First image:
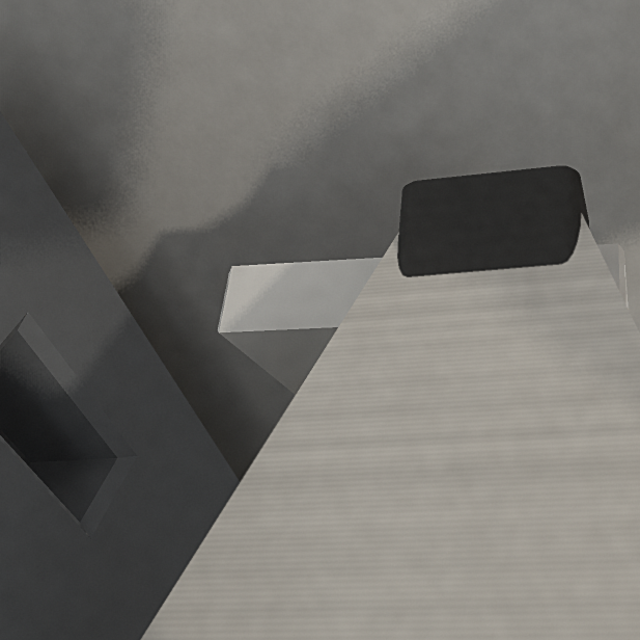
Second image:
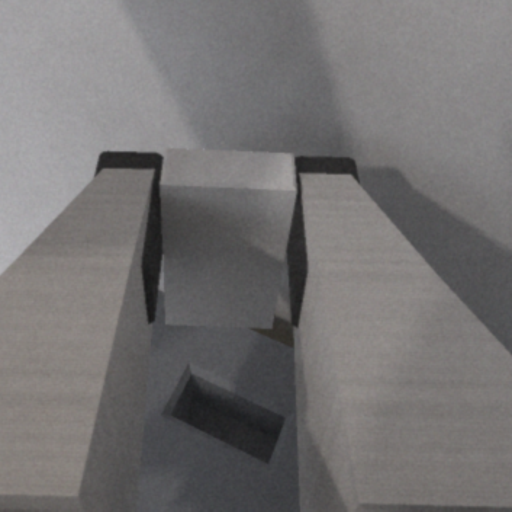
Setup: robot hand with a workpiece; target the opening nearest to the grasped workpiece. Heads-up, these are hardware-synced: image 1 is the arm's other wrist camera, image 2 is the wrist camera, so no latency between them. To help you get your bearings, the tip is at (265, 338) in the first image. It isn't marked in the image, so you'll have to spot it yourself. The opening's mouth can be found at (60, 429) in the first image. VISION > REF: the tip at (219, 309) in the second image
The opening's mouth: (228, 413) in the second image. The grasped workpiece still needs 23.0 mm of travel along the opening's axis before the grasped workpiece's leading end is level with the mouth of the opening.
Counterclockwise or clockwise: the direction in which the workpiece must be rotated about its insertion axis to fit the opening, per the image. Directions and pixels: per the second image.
clockwise

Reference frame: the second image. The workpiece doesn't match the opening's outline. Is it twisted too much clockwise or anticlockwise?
anticlockwise

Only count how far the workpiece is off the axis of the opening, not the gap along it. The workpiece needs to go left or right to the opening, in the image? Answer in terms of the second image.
Right

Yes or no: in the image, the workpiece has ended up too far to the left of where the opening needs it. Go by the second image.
Yes

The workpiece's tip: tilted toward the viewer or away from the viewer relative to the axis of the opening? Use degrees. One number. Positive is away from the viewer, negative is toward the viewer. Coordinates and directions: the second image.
+1

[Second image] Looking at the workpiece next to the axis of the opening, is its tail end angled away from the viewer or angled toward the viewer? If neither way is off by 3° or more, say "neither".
neither

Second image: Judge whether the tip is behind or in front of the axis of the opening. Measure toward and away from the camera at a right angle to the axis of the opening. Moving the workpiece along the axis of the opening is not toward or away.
Behind

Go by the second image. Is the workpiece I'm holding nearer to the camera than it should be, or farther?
It's farther than it should be.

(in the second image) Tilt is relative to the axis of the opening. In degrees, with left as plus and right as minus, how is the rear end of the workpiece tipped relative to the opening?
-2°

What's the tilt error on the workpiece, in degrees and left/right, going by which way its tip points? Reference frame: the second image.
2° left
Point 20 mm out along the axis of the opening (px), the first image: (236, 419)
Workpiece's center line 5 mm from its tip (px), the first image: (311, 336)
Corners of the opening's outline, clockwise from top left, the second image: (191, 370), (286, 415), (268, 461), (169, 411)
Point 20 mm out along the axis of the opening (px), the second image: (230, 361)
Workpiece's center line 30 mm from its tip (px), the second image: (226, 199)
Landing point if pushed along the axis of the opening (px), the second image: (218, 373)
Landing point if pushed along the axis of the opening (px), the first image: (64, 353)

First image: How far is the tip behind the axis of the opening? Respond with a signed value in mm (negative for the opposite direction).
+1.0

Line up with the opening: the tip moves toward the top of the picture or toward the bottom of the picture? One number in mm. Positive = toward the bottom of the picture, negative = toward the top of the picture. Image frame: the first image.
+8.0

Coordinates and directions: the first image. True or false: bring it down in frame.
True
